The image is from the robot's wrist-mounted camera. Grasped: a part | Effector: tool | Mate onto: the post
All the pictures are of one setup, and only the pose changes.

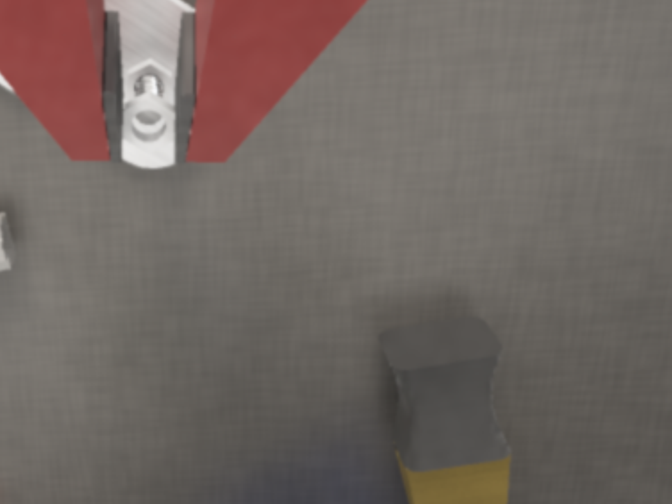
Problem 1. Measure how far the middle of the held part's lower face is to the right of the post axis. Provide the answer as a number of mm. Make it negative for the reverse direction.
0

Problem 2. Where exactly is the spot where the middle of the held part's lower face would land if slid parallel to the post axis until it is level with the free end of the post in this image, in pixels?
(148, 111)

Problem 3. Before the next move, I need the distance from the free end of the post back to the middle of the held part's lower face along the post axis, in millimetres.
4 mm

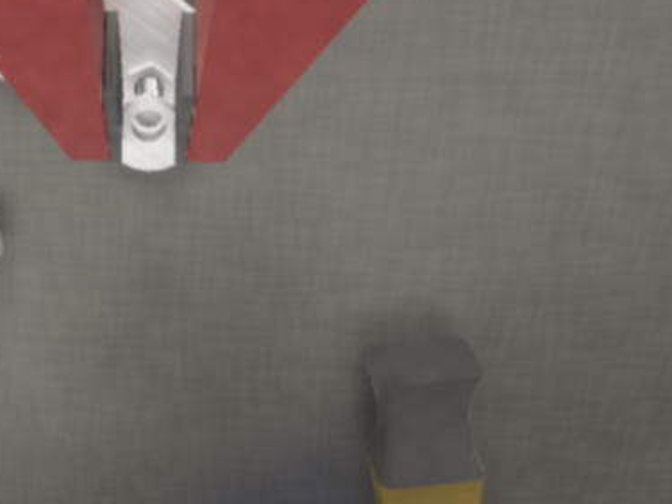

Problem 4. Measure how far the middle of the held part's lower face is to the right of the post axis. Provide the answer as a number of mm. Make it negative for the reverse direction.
0

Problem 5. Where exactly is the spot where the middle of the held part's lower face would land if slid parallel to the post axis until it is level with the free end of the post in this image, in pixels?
(148, 113)

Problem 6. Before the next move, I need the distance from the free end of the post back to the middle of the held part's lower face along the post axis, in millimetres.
2 mm

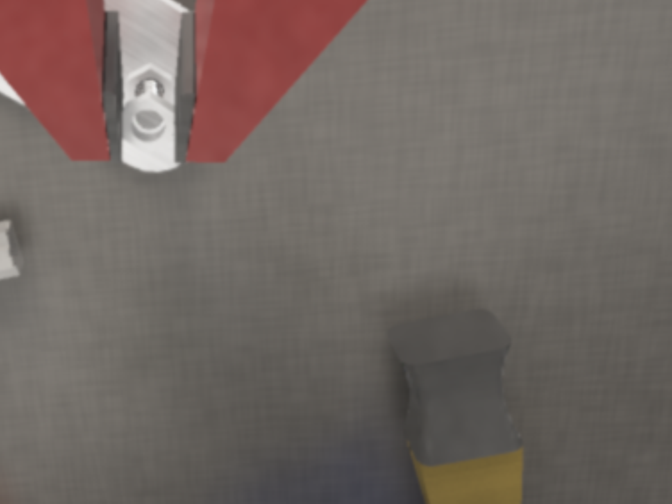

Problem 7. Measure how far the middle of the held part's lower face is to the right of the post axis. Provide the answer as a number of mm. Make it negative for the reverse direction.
0

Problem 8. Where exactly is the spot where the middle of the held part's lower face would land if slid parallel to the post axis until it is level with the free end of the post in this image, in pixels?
(149, 110)

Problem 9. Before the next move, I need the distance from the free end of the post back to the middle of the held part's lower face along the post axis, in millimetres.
5 mm

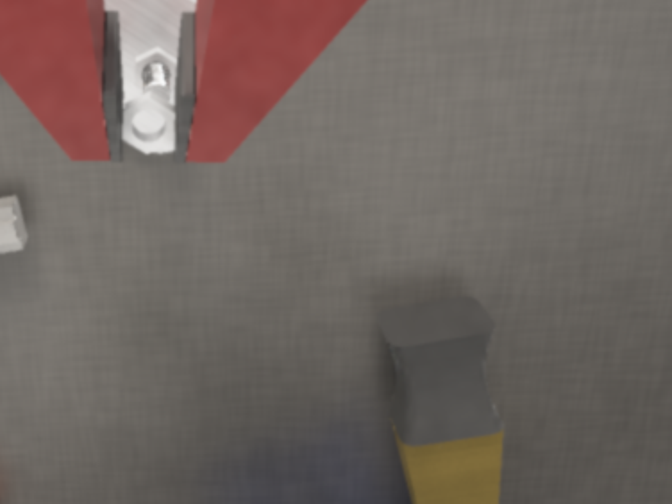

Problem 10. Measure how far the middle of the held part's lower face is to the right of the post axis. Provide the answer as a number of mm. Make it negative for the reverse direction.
-2

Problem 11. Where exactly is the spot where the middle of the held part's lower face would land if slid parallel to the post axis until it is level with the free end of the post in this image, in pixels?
(148, 99)

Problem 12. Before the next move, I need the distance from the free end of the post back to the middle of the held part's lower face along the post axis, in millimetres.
12 mm

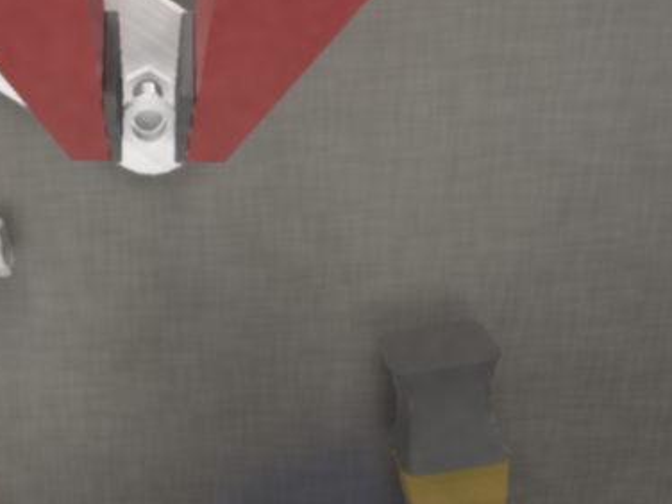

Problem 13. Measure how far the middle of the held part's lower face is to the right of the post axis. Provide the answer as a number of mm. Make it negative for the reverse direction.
0

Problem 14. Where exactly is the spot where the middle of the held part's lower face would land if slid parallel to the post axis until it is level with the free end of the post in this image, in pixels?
(147, 112)

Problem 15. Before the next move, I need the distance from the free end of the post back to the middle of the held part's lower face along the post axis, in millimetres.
3 mm

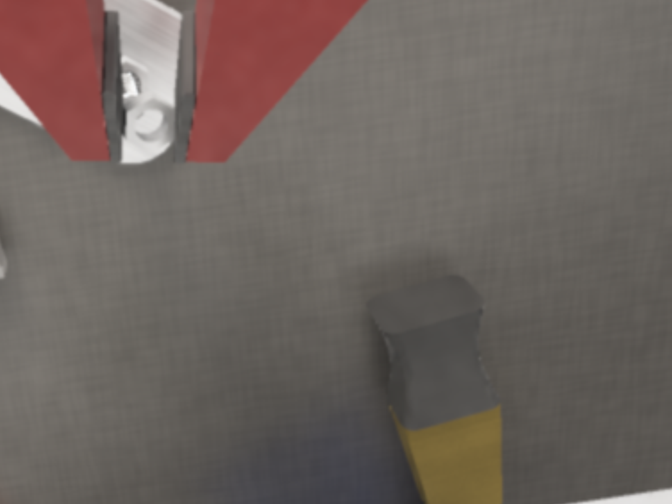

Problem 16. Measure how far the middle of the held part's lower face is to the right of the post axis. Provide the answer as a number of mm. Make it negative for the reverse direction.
2

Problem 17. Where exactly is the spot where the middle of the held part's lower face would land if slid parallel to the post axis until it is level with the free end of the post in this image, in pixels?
(143, 107)

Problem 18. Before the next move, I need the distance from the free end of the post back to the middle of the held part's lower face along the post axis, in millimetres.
7 mm

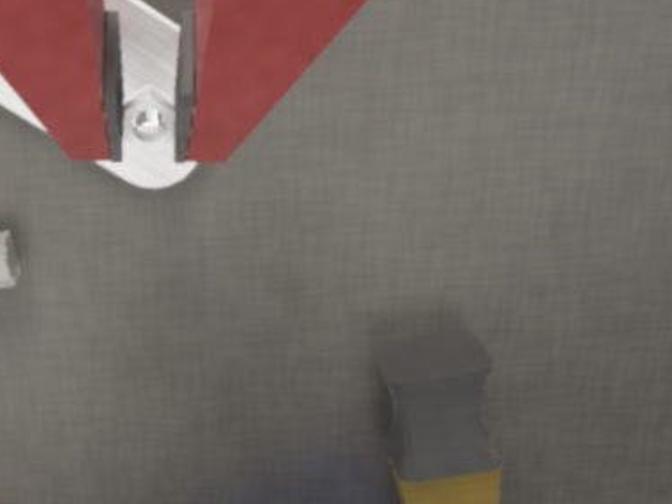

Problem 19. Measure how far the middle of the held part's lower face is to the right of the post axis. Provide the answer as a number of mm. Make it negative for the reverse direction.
0

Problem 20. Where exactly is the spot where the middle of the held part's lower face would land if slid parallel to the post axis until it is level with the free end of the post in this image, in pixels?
(148, 106)

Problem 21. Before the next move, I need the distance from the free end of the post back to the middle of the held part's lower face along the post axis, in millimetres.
7 mm

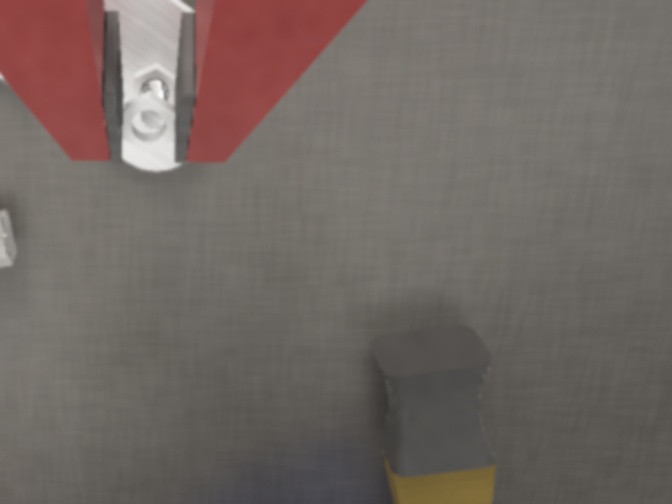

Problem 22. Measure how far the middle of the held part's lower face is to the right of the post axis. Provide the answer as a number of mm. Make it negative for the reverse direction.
-1

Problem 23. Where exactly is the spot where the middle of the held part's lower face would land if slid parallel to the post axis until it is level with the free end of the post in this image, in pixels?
(148, 108)

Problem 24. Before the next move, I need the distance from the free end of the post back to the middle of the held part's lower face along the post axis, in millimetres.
6 mm
